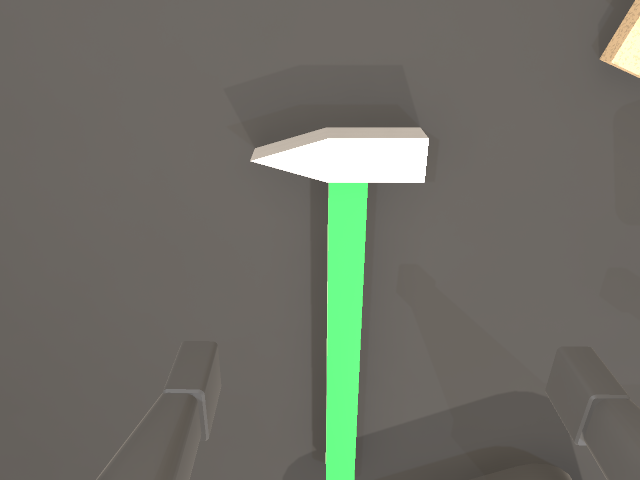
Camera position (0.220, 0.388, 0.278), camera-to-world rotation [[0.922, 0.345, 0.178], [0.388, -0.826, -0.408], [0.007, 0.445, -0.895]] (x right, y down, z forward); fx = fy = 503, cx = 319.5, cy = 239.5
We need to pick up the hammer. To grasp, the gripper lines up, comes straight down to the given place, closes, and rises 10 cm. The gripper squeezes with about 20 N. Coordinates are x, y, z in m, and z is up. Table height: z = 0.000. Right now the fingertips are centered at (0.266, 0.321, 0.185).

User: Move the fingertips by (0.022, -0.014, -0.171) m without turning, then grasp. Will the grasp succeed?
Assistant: Yes.

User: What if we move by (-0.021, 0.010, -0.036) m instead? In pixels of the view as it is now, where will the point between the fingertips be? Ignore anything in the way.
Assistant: (318, 234)

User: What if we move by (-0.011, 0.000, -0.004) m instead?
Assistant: (342, 341)

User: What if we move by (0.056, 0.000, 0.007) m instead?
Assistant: (595, 455)

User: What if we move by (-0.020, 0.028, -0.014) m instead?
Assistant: (352, 213)
